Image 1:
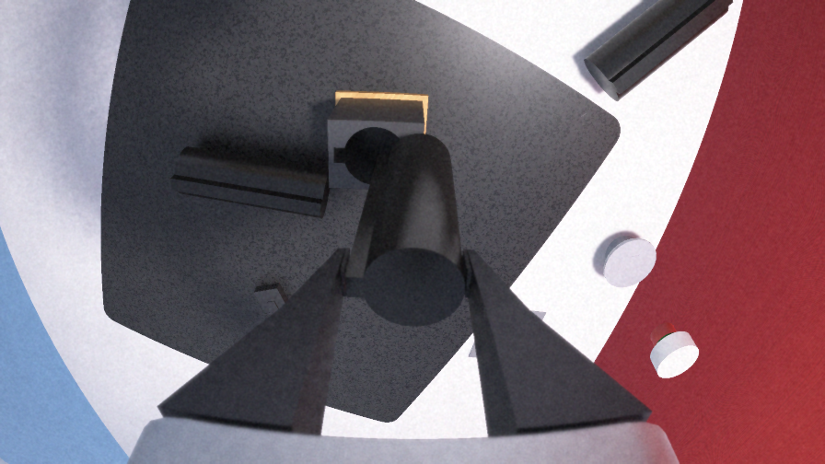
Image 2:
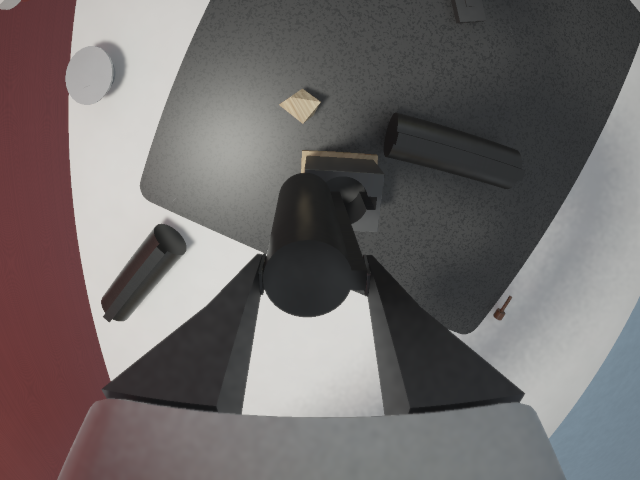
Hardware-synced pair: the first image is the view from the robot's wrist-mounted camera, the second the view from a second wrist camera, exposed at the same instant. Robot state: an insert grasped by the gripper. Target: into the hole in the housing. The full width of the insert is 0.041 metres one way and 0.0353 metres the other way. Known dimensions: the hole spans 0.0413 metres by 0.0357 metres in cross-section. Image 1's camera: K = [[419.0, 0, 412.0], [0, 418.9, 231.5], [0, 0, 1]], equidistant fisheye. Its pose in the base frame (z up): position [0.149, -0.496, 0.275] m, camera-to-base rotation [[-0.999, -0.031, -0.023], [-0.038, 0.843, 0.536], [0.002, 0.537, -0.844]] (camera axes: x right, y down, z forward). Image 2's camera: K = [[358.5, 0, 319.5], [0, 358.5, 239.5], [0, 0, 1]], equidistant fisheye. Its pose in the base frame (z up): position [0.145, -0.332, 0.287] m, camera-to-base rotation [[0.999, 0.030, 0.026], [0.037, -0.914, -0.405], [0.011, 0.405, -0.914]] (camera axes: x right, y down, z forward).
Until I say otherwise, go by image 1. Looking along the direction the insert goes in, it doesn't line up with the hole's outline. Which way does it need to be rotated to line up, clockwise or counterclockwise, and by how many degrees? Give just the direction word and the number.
clockwise 2

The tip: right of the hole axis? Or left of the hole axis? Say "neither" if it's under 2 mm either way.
Right

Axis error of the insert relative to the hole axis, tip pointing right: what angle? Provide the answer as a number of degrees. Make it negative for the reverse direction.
2
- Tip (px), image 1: (419, 162)
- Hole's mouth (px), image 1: (374, 156)
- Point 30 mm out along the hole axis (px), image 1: (370, 179)
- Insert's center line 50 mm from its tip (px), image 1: (417, 205)
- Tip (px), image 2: (304, 198)
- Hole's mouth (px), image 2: (342, 201)
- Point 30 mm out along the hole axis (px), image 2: (346, 216)
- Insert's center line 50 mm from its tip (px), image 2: (305, 225)
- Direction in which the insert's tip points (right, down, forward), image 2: [-0.05, -0.40, 0.91]
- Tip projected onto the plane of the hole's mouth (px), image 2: (305, 197)
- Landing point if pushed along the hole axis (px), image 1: (419, 161)
